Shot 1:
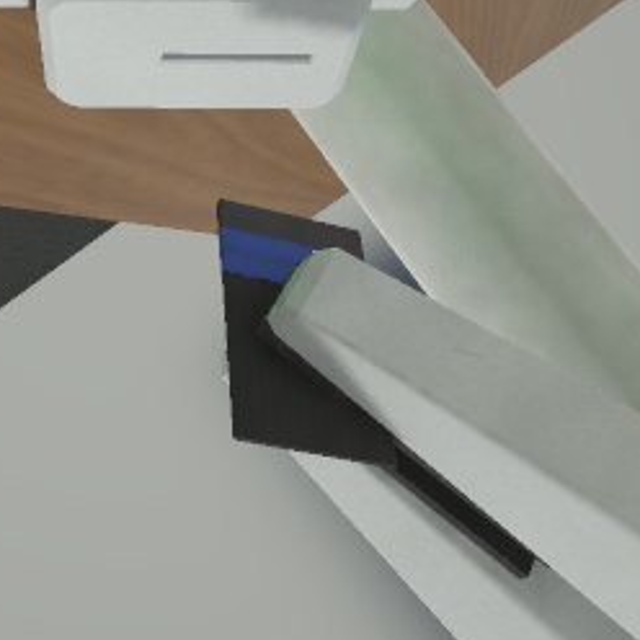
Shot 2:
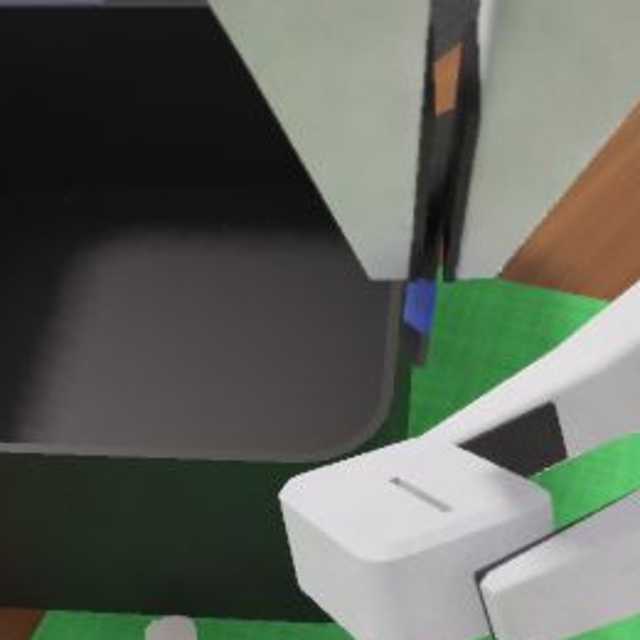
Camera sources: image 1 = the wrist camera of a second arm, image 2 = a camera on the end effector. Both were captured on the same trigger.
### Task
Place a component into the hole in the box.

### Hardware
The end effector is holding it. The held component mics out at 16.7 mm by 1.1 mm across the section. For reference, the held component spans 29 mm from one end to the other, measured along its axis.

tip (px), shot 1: (288, 217)
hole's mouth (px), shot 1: (236, 58)
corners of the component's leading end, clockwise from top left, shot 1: (219, 198), (359, 230), (355, 236), (216, 204)
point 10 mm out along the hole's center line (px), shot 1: (238, 136)
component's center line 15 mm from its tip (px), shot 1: (302, 328)
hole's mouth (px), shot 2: (420, 492)
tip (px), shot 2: (411, 358)
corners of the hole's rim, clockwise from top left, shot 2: (387, 478), (397, 475), (456, 507), (445, 511)
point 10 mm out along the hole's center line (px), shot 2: (407, 422)
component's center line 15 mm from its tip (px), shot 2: (428, 235)
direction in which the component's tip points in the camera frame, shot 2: [-0.13, 0.96, 0.24]
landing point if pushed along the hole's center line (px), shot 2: (436, 503)
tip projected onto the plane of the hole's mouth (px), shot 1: (282, 60)
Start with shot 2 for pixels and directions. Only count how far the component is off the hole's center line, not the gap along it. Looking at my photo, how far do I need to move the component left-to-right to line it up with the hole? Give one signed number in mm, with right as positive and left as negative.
-1.9 mm
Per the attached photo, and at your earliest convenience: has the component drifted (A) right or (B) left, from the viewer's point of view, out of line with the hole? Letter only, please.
A
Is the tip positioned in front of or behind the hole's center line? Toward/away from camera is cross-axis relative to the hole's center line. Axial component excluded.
in front
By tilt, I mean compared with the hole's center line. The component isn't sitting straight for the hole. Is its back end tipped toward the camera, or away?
Away
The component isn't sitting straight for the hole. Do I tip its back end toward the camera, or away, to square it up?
Toward
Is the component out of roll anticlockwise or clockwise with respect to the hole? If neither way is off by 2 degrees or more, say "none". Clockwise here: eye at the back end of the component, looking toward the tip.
clockwise
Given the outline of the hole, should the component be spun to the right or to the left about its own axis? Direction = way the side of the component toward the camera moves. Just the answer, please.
right
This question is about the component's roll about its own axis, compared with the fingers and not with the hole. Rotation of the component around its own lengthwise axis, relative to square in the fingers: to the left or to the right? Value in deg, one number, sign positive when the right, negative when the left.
6
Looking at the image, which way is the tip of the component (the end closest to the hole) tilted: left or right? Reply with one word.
left
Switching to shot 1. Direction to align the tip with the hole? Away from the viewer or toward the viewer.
toward
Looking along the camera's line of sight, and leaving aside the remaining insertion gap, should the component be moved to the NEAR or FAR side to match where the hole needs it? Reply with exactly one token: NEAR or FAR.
NEAR
